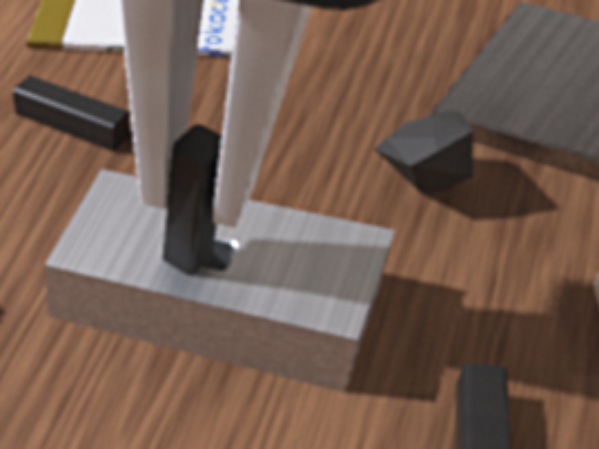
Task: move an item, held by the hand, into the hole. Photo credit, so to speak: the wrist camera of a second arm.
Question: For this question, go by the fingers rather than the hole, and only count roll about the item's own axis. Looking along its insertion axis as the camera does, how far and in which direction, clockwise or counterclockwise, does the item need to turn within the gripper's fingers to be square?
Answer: It needs to turn 19.7° counterclockwise in the fingers.
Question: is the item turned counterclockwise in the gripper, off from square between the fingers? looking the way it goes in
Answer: no
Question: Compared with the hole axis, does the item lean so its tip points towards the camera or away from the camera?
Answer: away
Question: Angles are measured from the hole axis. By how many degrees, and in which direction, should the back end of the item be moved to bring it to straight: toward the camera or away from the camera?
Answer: 6.2°, away from the camera
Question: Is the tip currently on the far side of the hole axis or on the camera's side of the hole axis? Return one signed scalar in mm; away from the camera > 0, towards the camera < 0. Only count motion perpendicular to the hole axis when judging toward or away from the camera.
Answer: -2.1
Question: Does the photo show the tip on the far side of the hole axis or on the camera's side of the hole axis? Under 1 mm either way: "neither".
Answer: camera's side
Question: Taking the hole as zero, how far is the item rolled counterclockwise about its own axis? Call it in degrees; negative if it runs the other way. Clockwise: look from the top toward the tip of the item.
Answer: -19.6
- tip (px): (187, 255)
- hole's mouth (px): (210, 252)
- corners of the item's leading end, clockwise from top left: (158, 257), (183, 235), (215, 254), (190, 277)
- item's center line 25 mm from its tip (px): (199, 154)
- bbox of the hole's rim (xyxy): [183, 234, 238, 271]
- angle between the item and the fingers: 0.0 degrees
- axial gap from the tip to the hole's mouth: 0.6 mm
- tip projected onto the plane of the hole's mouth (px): (187, 258)
